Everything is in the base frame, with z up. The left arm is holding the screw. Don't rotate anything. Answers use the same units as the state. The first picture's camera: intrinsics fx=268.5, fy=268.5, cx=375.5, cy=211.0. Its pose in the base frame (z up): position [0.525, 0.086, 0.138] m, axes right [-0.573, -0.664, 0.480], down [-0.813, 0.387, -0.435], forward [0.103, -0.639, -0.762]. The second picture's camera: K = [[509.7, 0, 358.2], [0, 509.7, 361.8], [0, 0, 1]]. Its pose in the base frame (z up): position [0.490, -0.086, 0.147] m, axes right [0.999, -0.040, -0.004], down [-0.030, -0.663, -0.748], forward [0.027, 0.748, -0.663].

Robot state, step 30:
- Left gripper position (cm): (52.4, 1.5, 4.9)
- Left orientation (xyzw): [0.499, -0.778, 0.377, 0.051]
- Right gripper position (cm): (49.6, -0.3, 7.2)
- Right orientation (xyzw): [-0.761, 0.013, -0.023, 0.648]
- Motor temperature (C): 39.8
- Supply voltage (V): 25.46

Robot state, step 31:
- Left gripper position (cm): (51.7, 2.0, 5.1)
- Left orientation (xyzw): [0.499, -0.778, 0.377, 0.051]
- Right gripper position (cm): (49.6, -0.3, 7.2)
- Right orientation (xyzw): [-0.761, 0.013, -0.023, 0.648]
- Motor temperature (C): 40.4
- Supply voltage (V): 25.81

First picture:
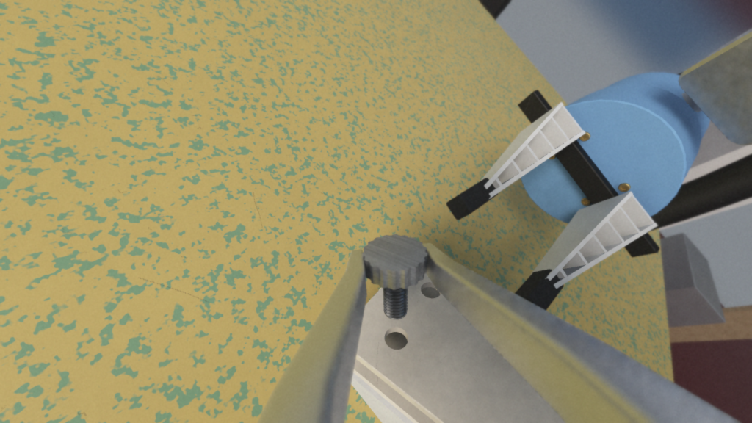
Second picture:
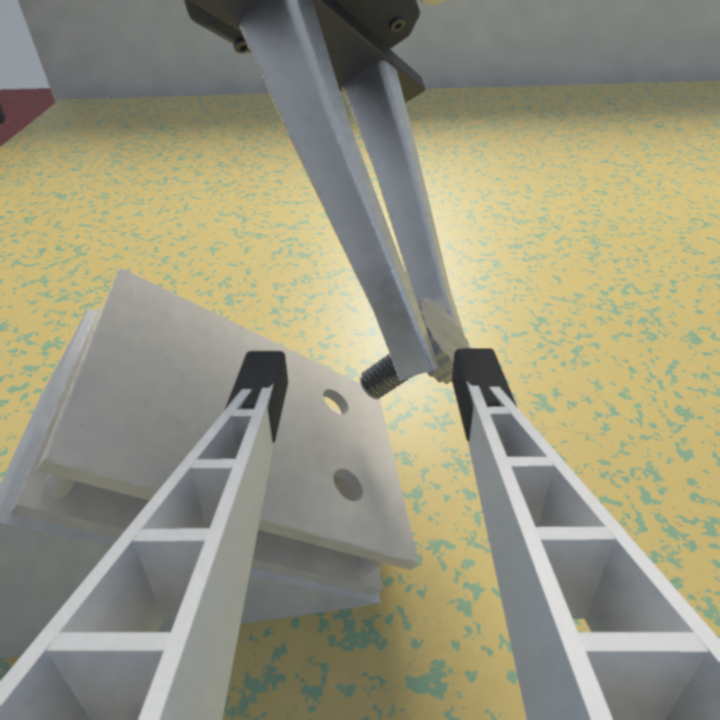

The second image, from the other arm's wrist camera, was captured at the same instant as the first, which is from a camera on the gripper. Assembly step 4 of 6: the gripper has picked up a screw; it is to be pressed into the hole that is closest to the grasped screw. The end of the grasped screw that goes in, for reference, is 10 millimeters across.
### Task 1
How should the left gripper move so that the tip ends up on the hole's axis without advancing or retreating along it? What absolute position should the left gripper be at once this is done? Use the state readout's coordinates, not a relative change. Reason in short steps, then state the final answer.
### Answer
Now at (51.7, 2.0, 5.1)
Move by (-0.2, 0.3, 0.2)
x: 51.7 - 0.2 = 51.5
y: 2.0 + 0.3 = 2.3
z: 5.1 + 0.2 = 5.3
Answer: (51.5, 2.3, 5.3)
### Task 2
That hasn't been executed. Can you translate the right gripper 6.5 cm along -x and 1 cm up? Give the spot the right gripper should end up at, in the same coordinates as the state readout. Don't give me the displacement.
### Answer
(43.1, -0.3, 8.2)
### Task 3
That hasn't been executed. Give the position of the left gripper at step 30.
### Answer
(52.4, 1.5, 4.9)
